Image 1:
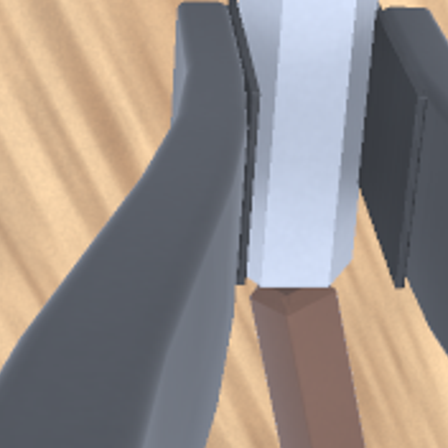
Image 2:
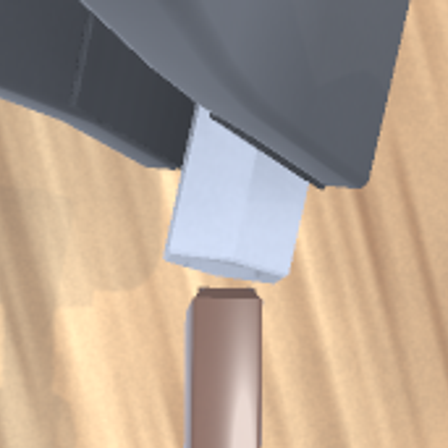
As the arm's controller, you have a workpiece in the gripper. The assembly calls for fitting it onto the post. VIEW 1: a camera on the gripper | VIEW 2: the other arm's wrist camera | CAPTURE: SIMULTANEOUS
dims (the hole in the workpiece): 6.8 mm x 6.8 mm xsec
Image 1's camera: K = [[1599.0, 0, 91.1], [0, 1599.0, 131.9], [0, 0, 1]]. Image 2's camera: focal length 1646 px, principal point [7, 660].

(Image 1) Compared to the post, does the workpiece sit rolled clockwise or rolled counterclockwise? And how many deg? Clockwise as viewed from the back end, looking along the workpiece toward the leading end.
0°
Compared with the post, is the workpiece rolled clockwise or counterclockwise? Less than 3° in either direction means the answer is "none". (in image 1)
none
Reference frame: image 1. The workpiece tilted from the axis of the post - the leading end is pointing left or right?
Left
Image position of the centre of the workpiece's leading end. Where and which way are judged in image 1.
[286, 261]
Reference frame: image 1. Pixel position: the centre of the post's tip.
[290, 281]
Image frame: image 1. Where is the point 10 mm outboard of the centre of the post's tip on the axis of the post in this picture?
[272, 189]
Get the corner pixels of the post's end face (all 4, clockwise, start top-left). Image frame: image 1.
[253, 285], [294, 264], [328, 278], [285, 300]
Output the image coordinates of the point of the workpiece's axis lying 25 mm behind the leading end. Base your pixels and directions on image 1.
[306, 16]
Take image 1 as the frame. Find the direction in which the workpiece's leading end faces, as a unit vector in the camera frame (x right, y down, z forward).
[-0.03, 0.92, 0.39]
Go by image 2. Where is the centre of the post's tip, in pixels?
[223, 293]
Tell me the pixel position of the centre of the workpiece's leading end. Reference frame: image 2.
[223, 269]
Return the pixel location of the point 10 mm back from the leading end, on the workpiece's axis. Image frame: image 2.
[247, 159]
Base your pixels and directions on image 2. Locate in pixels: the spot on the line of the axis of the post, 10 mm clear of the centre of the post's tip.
[224, 185]
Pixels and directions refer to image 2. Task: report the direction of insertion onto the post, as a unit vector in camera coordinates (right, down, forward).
[-0.01, 1.00, -0.03]
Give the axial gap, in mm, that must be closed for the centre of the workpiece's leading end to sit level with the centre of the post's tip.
2.2 mm
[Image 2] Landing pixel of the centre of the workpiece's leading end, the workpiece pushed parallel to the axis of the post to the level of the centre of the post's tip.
[223, 293]
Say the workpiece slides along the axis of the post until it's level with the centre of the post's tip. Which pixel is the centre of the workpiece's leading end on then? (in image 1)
[290, 281]
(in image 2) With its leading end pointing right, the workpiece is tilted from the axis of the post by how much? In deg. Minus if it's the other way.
-12
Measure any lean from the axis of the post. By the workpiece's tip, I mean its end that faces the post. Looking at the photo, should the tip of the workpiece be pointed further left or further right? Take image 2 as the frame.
It should be pointed further right.
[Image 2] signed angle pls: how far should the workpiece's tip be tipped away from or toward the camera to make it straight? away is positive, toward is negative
-7°
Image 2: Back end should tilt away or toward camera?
away
